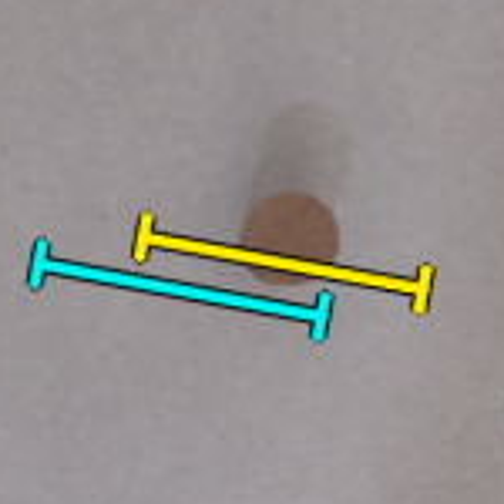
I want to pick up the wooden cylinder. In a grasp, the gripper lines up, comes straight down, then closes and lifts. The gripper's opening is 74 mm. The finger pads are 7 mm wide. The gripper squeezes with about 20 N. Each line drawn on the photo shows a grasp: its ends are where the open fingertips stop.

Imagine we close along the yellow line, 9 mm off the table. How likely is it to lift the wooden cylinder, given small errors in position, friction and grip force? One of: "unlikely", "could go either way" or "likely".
likely
